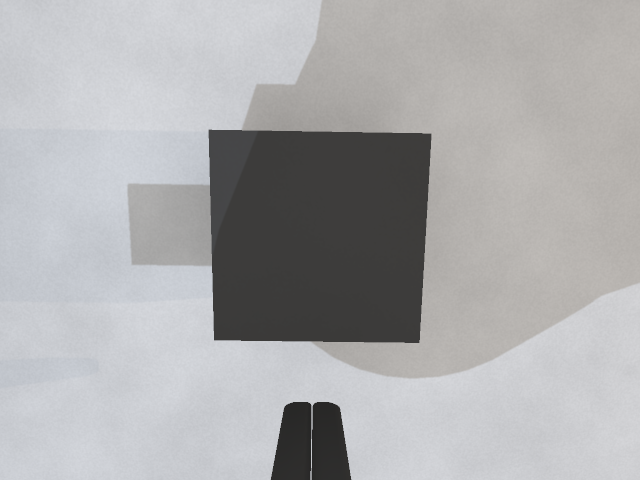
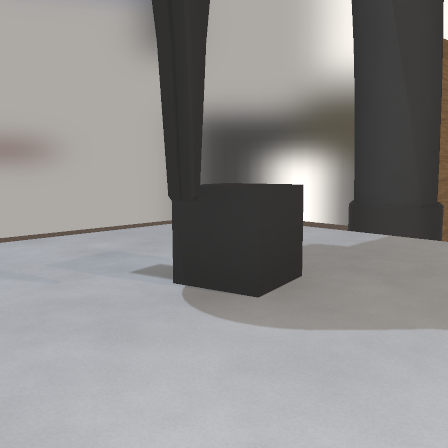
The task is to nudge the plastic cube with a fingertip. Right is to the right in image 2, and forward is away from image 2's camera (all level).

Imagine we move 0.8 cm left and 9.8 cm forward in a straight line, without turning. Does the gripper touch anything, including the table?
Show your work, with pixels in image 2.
Path of the gripper's tip: [183, 200] to [185, 188]
Height above the table: 4.3 cm to 4.3 cm
After 2.2 cm, a finger hits the plastic cube at [196, 186].
Answer: Yes.
